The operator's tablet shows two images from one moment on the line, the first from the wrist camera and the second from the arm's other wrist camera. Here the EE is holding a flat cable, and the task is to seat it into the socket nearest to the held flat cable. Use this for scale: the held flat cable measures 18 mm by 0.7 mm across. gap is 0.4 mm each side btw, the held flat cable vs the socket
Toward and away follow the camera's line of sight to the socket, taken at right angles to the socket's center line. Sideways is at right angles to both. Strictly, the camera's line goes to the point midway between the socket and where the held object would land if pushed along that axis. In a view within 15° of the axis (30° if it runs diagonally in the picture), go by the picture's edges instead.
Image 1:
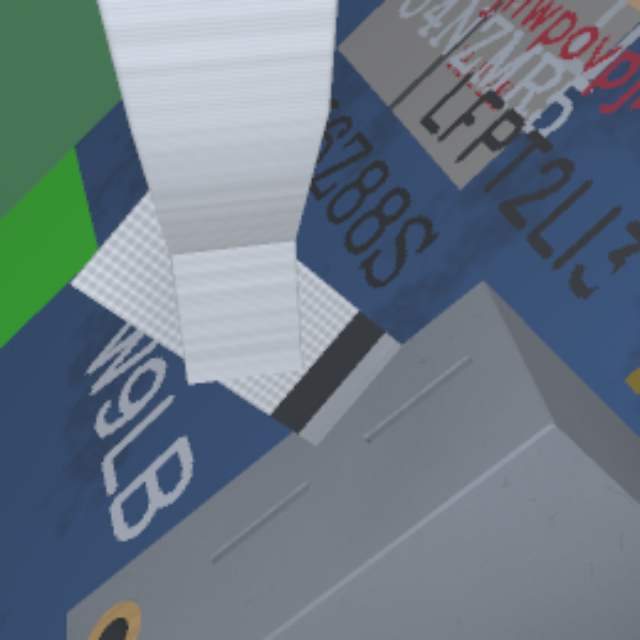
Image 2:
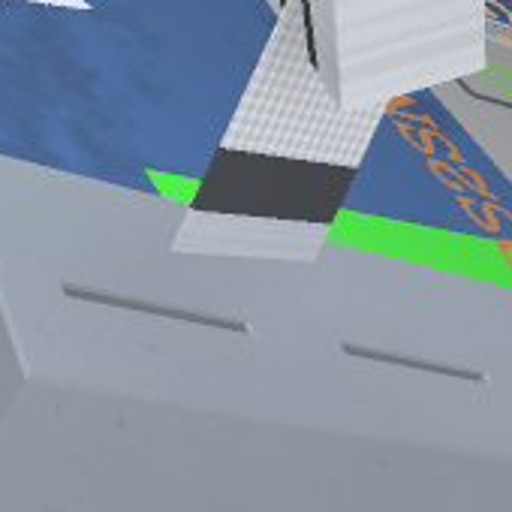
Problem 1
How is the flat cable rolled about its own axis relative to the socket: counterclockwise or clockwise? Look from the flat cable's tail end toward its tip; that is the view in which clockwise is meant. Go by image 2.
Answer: Counterclockwise
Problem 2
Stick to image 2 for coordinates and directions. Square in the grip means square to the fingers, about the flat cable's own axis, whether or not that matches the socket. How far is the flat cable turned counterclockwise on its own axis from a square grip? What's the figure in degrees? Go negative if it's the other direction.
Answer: 17
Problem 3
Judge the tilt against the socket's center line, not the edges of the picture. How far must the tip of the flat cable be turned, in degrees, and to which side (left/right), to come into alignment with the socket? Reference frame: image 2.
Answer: 7 degrees, left
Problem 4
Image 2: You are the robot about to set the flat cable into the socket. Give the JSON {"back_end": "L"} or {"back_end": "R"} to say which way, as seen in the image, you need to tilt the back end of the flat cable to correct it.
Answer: {"back_end": "R"}
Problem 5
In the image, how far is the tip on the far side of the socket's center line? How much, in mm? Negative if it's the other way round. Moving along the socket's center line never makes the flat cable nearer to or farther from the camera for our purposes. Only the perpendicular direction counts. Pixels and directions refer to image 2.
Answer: 3.0
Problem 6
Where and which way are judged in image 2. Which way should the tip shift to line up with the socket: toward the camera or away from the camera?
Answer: Toward
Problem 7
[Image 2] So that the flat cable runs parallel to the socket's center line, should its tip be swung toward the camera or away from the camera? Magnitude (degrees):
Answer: Away, 8°
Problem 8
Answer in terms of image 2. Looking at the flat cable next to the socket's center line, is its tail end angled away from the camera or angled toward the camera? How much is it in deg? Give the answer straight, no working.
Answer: Away, 8°
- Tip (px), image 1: [357, 394]
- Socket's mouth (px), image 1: [416, 400]
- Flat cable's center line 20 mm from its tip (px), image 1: [265, 326]
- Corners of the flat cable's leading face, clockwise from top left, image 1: [399, 344], [401, 346], [316, 445], [314, 443]
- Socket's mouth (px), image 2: [161, 309]
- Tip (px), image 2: [245, 255]
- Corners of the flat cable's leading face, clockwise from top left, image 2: [171, 248], [308, 258], [313, 261], [176, 251]
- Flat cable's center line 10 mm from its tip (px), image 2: [292, 157]
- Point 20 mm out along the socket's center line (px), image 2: [273, 130]
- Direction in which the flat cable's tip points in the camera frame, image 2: [-0.44, 0.89, 0.11]
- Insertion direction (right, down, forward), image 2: [-0.55, 0.81, 0.22]
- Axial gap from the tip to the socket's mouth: 7.2 mm
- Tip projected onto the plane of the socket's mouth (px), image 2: [206, 316]
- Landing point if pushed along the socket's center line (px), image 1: [390, 422]
